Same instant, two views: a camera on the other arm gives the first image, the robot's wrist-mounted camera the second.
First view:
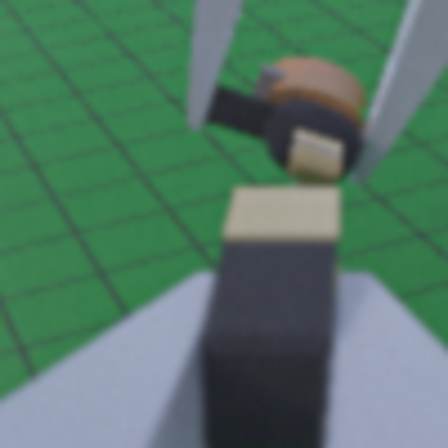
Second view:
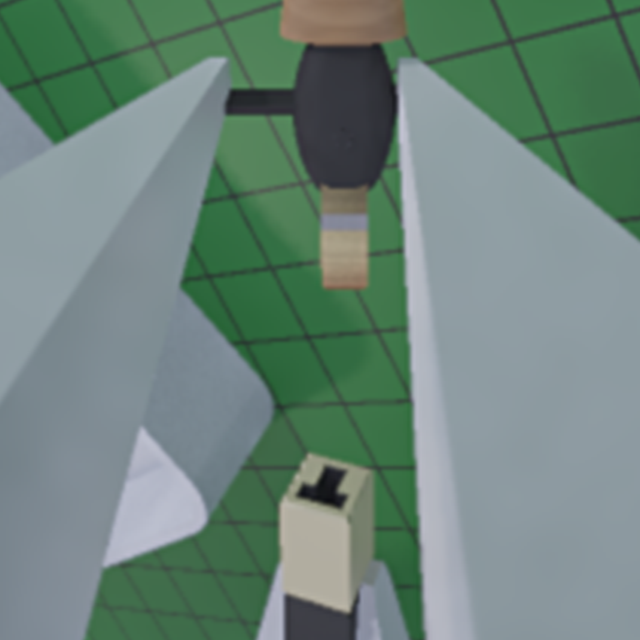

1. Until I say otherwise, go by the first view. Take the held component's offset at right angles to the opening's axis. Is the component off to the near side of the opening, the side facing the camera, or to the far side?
far
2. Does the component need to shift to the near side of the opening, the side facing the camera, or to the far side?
near
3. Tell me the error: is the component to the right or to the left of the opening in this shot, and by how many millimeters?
To the right, 1.5 millimeters
